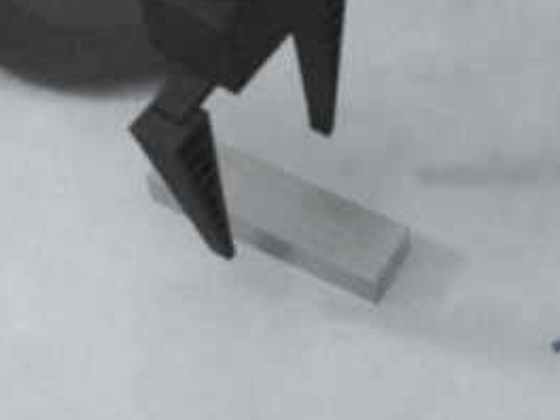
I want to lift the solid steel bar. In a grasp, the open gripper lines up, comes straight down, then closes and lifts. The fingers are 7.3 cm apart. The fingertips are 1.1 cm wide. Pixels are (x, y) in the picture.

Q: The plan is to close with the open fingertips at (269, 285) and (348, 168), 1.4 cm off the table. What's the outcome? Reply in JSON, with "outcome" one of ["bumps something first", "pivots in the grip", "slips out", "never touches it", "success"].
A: {"outcome": "success"}
